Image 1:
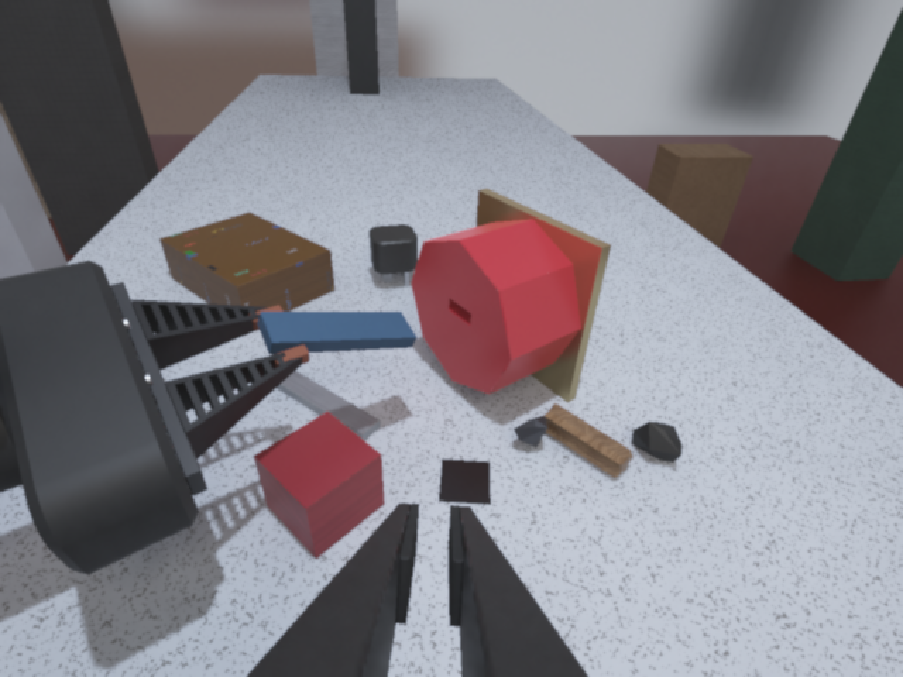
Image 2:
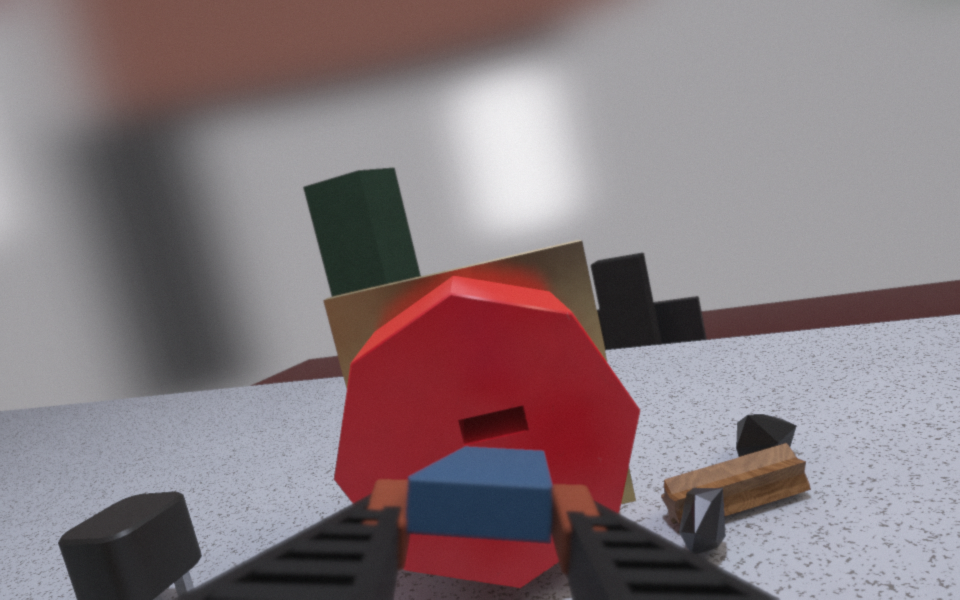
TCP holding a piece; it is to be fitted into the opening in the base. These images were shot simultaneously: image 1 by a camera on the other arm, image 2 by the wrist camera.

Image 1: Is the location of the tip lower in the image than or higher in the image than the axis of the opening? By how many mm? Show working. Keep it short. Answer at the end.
Tip at (407, 329), opening at (459, 311)
Gap along the axis ≈ 41.0 mm
Pushed straight in, it lands at (461, 309)
Its miss has a component of 1.3 px up in the image
Scale that way ≈ 1.56 px/mm
Offset = 1.3 / 1.56 = 0.8 mm
Answer: 0.8 mm higher

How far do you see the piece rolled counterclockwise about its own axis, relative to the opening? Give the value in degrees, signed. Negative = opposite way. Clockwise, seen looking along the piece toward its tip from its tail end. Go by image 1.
-15

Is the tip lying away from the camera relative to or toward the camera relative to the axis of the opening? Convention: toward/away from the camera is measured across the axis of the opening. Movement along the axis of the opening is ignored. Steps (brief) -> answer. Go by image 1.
Image 1: tip at (407, 329), opening at (459, 311)
Image 2: tip at (503, 463), opening at (493, 425)
Let g be the gap along the axis, d the offset away from image 1's camera, and s the offset downward in image 1
s ≈ -0.8 mm
In image 1 it looks 33.4 mm out along the axis: 0.85 g + 0.53 d = 33.4
In image 2 it looks 1.3 mm across the axis (right is positive): -0.72 d + 0.69 s = 1.3
Solving: g = 40.9 mm, d = -2.6 mm
Answer: toward

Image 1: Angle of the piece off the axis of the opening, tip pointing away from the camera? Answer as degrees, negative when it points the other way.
10
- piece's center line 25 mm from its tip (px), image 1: (370, 330)
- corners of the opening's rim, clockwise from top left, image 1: (449, 297), (471, 313), (470, 326), (448, 309)
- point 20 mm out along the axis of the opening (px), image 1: (434, 321)
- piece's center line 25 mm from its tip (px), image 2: (498, 472)
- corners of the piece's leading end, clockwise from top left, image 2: (466, 448), (542, 452), (541, 479), (465, 475)
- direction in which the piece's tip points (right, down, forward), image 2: [0.10, 0.17, 0.98]
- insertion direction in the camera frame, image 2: [-0.01, -0.13, 0.99]
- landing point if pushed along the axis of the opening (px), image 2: (496, 418)
